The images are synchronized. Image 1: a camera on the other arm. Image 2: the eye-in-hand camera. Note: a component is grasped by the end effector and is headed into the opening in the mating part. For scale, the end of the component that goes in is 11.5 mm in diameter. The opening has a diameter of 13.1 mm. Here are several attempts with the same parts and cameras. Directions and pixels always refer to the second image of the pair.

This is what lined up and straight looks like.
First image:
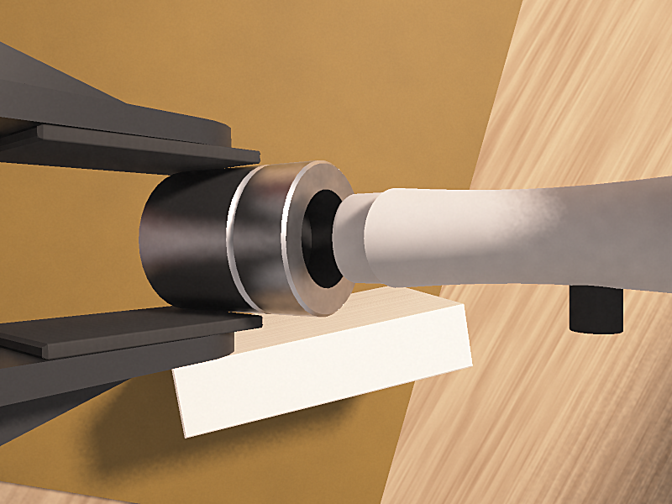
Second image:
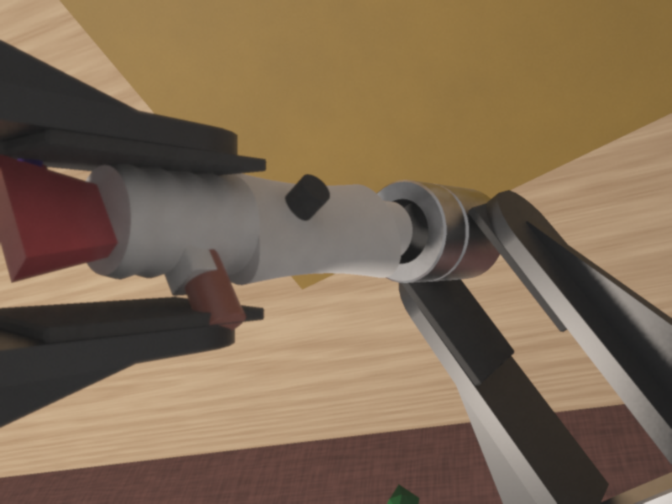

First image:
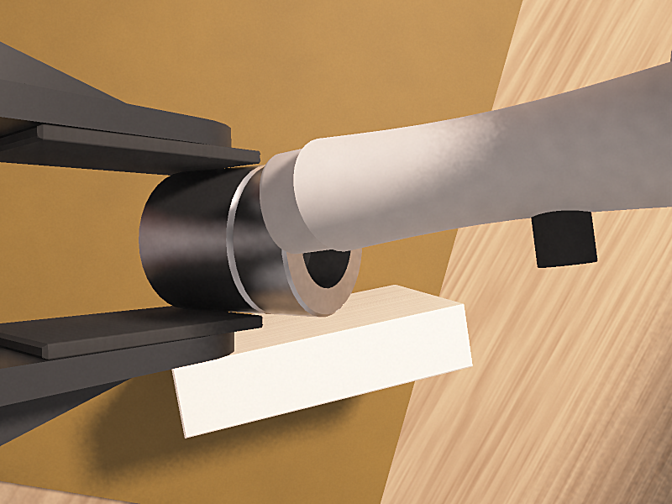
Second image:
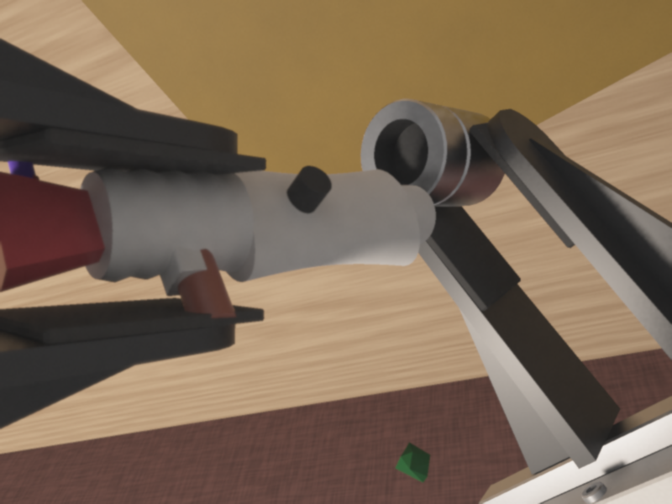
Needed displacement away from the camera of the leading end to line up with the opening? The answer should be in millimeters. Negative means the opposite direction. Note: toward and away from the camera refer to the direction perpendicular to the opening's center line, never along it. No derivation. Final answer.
5.1
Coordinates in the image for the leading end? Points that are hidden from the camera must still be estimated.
[413, 216]
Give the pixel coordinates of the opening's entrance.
[400, 153]

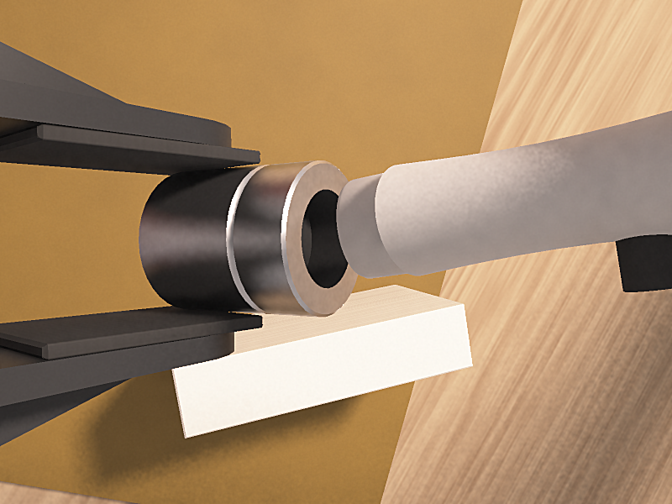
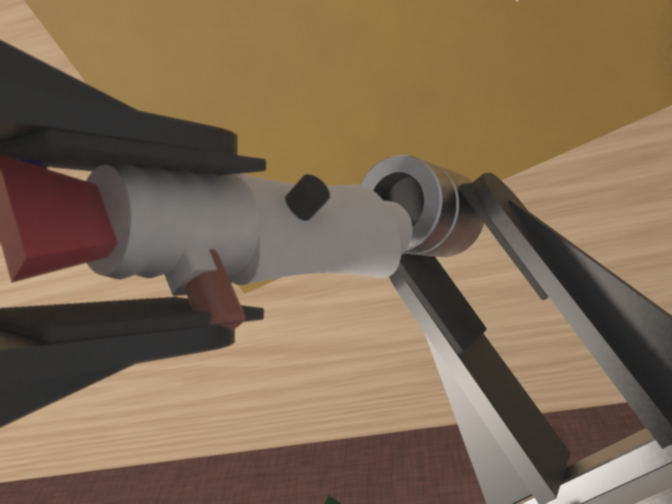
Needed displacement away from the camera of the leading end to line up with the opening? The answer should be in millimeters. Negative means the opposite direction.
4.7
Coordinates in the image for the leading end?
[389, 231]
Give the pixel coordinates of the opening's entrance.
[396, 202]

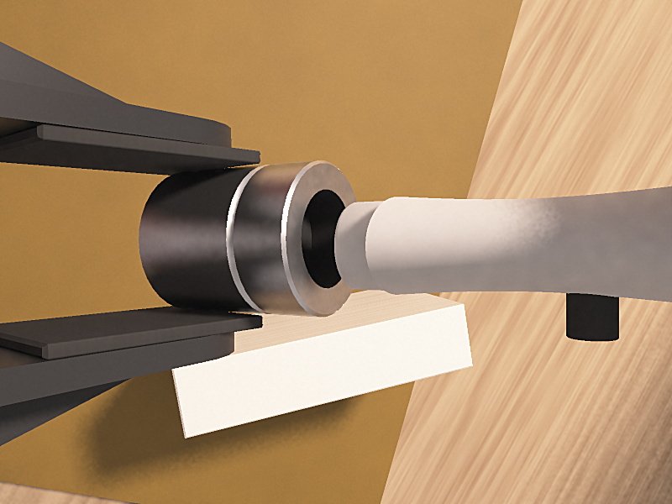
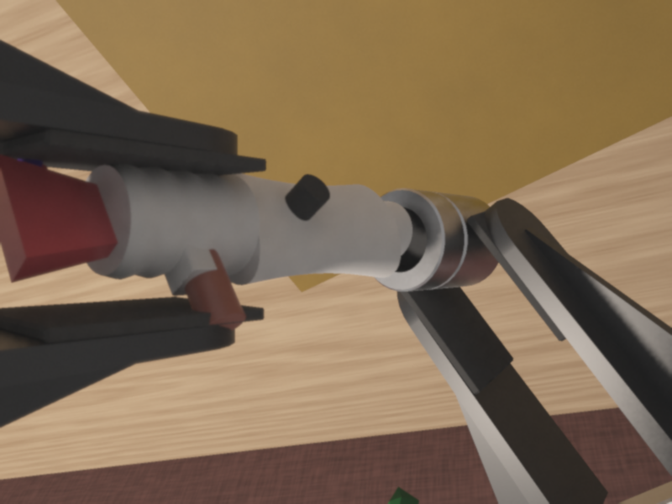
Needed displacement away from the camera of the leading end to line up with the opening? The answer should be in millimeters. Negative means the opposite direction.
-0.1
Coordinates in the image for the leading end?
[389, 231]
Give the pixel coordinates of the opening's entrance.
[399, 239]
